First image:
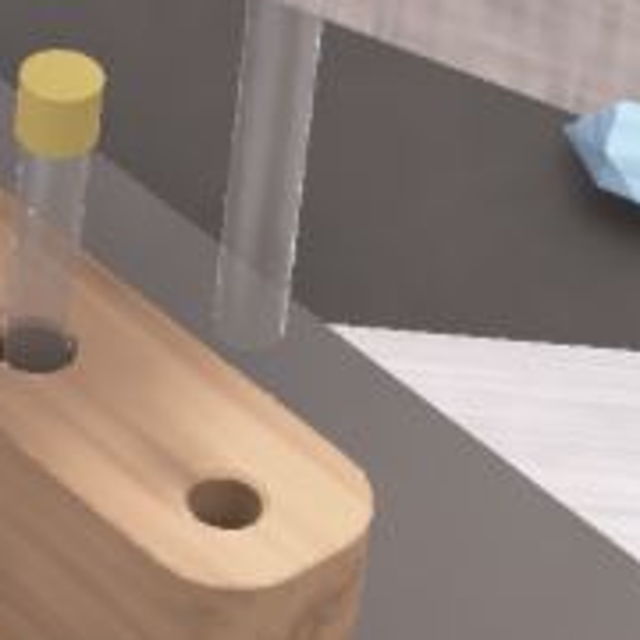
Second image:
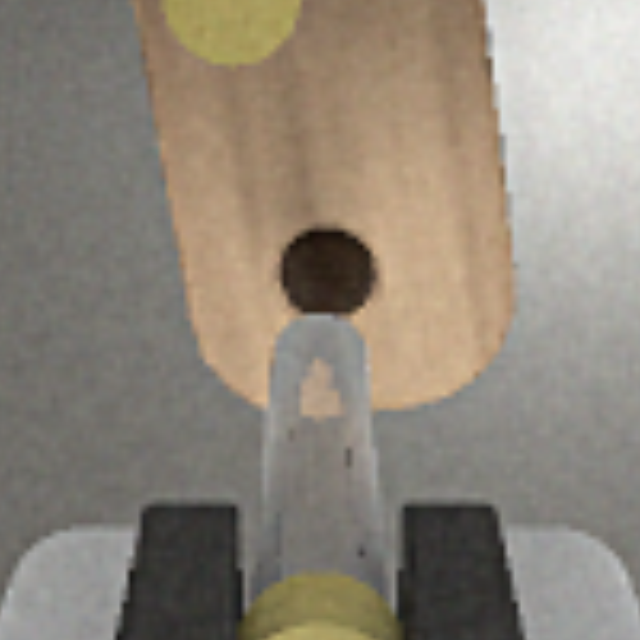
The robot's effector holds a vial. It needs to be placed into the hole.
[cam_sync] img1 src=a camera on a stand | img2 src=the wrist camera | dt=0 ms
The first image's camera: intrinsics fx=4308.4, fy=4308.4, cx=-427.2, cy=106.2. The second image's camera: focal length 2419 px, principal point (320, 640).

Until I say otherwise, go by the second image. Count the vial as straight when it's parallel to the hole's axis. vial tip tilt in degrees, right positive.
-2
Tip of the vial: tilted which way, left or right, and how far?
2° to the left
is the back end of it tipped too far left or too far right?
right
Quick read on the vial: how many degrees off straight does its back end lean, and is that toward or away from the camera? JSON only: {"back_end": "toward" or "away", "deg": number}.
{"back_end": "toward", "deg": 5}
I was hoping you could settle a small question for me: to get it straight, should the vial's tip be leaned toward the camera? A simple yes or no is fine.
Yes
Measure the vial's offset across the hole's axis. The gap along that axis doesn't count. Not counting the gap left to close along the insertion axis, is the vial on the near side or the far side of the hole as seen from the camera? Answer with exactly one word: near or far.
near
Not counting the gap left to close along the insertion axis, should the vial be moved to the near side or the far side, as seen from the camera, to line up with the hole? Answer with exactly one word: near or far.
far
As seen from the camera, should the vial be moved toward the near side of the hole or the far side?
far
